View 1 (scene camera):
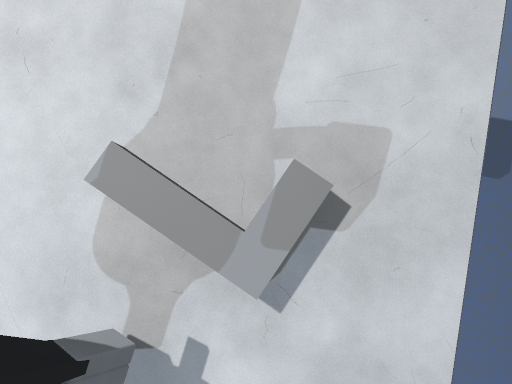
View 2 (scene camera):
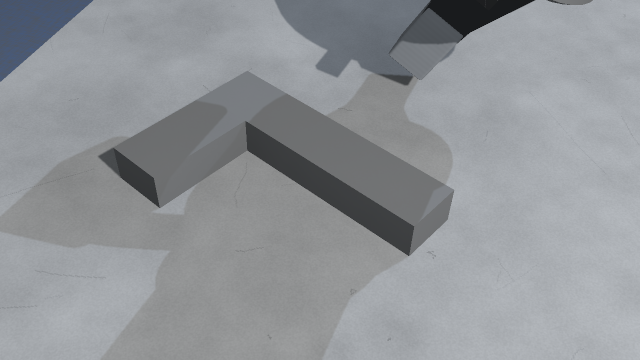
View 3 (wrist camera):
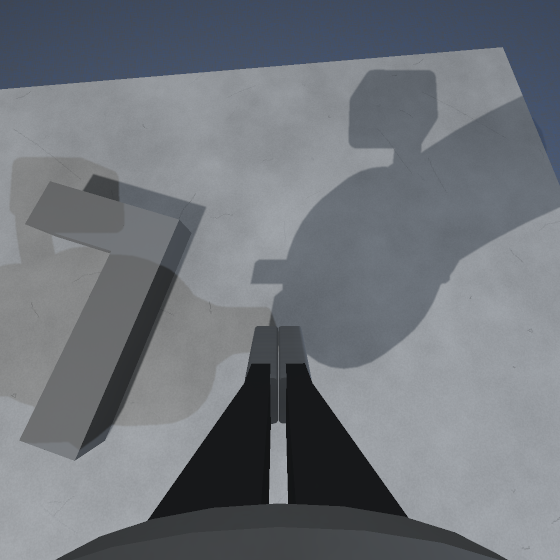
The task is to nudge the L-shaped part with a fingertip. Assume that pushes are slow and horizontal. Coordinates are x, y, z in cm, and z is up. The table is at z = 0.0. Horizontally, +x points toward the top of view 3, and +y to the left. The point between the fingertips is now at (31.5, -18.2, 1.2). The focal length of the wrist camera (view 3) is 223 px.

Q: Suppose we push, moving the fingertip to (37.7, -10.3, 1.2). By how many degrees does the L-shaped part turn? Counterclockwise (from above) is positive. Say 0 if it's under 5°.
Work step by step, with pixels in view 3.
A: The push goes from (278, 344) to (128, 220).
In view 3, it goes mostly left.
The center of mass is at (111, 288). Projected to the push's height, it's at (104, 287).
The push's line passes above the center of mass.
Pushing left, above the center of mass, turns it counterclockwise.
Answer: 29

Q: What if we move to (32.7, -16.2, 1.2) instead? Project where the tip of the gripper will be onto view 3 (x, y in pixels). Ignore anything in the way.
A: (237, 319)

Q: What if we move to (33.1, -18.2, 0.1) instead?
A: (278, 312)

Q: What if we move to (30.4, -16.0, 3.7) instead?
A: (215, 383)

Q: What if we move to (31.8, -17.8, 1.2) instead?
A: (270, 338)
